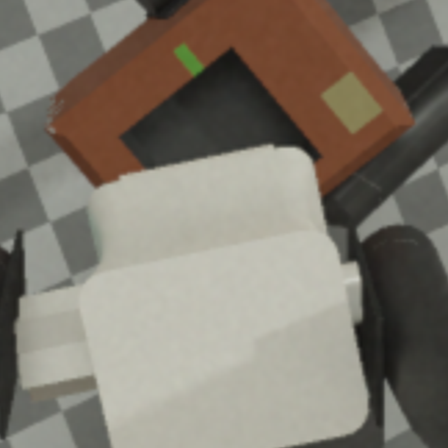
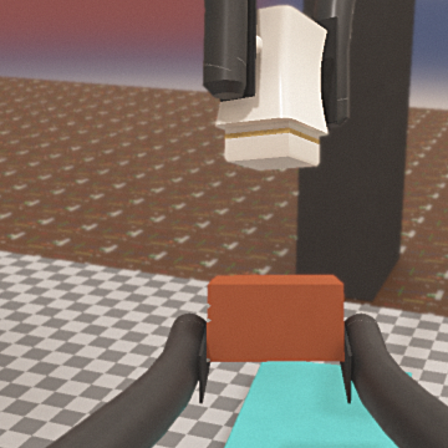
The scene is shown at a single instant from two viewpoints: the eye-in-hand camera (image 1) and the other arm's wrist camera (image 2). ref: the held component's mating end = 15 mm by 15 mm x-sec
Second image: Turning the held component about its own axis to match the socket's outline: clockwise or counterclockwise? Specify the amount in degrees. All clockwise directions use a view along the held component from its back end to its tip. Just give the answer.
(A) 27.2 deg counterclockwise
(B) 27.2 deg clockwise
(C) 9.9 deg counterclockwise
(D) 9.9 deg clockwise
A
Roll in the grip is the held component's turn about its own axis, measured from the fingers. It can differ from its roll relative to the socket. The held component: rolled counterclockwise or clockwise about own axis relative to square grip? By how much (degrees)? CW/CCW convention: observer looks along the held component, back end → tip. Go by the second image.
10.1 deg counterclockwise
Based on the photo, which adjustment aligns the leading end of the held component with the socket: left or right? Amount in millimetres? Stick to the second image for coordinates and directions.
0.2 mm left
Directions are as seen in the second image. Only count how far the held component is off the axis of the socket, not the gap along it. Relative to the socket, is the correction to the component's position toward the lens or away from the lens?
Toward the lens
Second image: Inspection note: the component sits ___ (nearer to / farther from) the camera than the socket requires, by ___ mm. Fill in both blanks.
Farther from, 2.1 mm
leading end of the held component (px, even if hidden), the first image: [212, 230]
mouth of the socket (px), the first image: [220, 146]
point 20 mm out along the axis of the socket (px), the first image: [228, 204]
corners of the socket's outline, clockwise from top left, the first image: [117, 137], [231, 46], [323, 156], [209, 245]
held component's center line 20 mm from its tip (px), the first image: [219, 306]
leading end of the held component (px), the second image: [272, 163]
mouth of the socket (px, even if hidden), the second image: [271, 277]
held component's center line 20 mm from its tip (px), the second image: [272, 72]
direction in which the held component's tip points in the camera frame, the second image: [0.00, 0.99, -0.13]
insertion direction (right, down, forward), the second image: [0.00, 0.99, -0.13]
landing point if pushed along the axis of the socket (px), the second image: [273, 278]
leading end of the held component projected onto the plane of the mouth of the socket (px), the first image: [204, 156]
